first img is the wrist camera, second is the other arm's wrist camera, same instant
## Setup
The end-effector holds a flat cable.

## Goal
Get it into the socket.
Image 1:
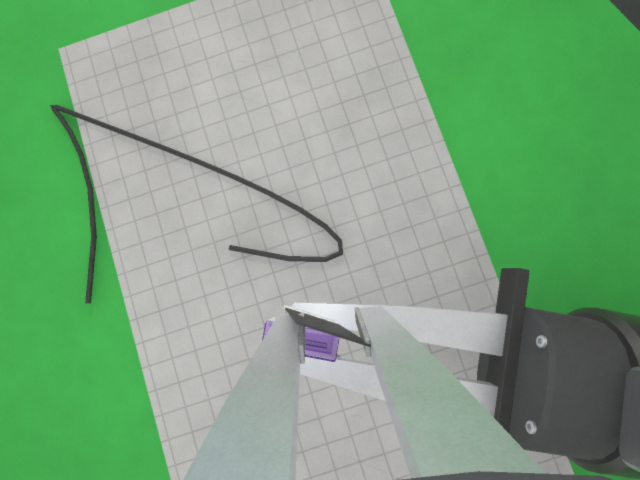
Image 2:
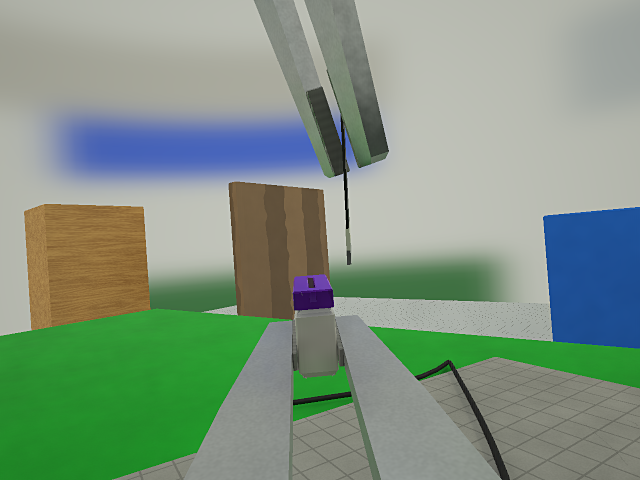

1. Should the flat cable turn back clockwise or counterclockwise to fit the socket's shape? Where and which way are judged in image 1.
counterclockwise
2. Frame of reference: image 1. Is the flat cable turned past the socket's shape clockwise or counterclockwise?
clockwise
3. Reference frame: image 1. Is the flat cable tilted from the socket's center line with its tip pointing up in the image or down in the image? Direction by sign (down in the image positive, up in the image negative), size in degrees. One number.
-1
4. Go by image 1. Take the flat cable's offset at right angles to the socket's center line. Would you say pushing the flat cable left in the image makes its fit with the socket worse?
No
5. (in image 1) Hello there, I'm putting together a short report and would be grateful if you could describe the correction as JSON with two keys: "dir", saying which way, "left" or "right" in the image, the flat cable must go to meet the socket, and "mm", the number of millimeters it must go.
{"dir": "left", "mm": 3.5}
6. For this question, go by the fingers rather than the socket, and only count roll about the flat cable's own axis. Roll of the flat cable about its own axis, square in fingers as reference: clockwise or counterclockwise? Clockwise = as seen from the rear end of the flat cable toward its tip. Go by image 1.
Clockwise
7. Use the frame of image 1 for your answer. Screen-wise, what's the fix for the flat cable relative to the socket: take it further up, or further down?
Take it further down on the screen.
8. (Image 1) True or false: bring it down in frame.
True
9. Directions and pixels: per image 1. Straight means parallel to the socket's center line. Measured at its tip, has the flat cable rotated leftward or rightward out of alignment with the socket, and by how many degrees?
Leftward, 9°
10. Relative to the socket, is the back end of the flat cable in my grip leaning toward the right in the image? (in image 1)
Yes
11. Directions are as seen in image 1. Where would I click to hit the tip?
(308, 313)
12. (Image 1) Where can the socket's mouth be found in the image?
(300, 341)
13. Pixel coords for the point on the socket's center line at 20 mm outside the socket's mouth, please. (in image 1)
(297, 350)
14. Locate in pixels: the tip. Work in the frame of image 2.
(349, 255)
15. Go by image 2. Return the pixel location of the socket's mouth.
(311, 282)
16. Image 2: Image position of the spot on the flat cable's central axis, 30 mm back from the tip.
(344, 152)
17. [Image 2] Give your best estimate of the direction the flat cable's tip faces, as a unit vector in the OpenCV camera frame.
[0.06, 0.98, 0.20]
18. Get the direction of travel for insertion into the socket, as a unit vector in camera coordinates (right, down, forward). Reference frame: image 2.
[0.08, 1.00, 0.05]
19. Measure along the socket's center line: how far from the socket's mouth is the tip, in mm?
7.2 mm
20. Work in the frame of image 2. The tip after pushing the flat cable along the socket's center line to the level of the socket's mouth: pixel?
(351, 279)
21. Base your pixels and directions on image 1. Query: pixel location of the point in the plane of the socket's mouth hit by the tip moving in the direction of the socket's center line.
(309, 312)
